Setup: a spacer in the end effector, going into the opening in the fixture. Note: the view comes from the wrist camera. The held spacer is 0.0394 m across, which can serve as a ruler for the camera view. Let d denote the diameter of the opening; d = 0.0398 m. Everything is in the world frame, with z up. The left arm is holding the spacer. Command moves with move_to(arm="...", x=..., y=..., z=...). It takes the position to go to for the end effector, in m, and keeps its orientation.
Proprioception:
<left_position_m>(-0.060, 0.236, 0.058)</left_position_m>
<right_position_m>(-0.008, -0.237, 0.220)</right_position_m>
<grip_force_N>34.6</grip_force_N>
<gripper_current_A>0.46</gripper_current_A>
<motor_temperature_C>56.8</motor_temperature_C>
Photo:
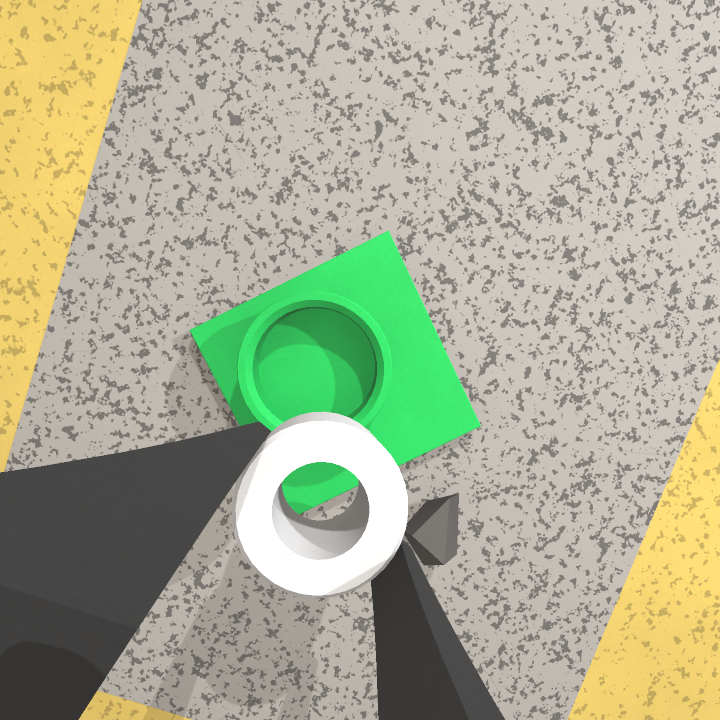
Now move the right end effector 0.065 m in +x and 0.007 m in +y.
move_to(arm="right", x=0.057, y=-0.230, z=0.220)
